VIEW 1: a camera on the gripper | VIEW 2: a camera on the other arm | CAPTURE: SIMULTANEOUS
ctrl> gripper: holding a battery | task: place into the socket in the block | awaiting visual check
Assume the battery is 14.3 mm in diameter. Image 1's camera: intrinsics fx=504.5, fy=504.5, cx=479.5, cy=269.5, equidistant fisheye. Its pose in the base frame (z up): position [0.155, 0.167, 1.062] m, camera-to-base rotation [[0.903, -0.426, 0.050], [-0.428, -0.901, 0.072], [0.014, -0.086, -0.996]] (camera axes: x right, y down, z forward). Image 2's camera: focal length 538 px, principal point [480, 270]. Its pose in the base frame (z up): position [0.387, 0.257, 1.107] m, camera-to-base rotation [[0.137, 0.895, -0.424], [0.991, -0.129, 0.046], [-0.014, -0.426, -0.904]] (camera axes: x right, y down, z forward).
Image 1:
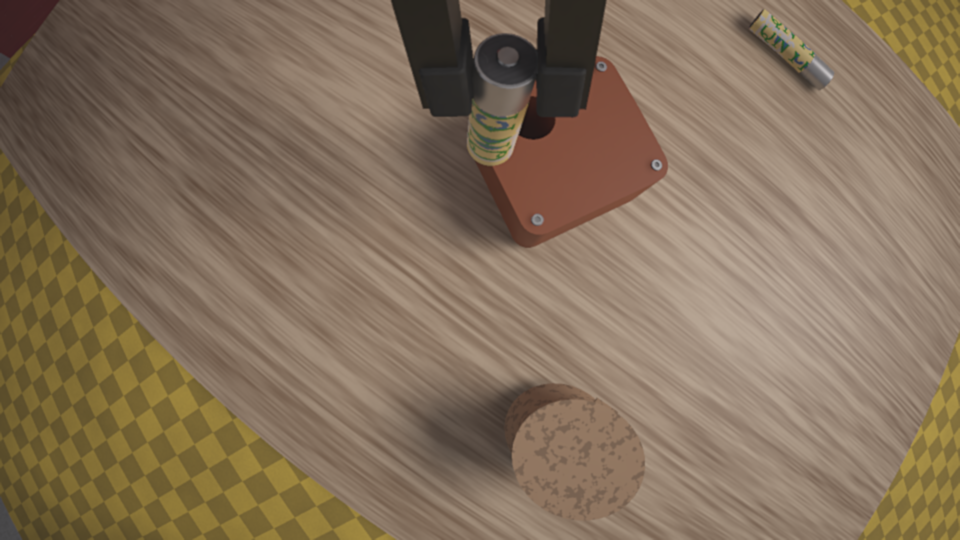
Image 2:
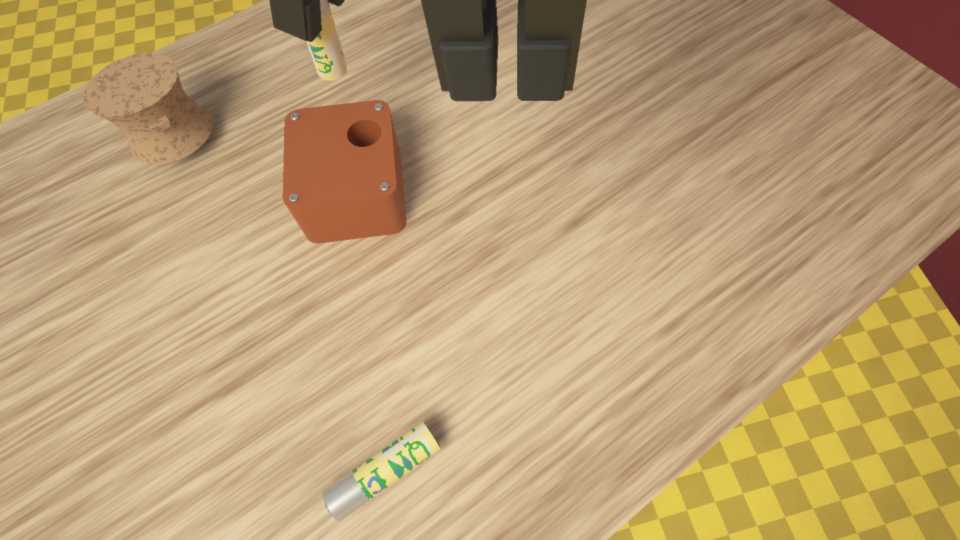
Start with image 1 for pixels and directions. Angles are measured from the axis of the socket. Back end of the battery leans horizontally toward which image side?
Right
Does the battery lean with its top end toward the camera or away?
away
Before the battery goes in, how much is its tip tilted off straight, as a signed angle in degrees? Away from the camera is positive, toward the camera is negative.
-3°
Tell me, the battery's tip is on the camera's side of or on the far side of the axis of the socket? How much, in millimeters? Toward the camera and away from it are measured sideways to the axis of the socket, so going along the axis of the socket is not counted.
21.1 mm to the camera's side
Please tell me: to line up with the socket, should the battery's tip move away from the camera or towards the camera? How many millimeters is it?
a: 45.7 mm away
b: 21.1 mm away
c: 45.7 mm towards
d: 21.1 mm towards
b
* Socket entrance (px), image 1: [532, 117]
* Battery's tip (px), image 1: [490, 144]
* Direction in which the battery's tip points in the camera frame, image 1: [-0.05, 0.13, 0.99]
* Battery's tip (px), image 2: [332, 69]
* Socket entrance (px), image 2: [364, 133]
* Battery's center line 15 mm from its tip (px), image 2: [324, 45]
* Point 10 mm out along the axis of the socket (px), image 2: [359, 119]
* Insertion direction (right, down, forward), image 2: [0.01, 0.43, 0.90]
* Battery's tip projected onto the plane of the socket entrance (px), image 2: [343, 101]
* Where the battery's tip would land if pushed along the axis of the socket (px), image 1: [488, 164]
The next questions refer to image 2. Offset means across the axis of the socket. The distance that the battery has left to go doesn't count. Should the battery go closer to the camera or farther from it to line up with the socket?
Closer
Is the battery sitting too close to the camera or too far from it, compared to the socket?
Too far
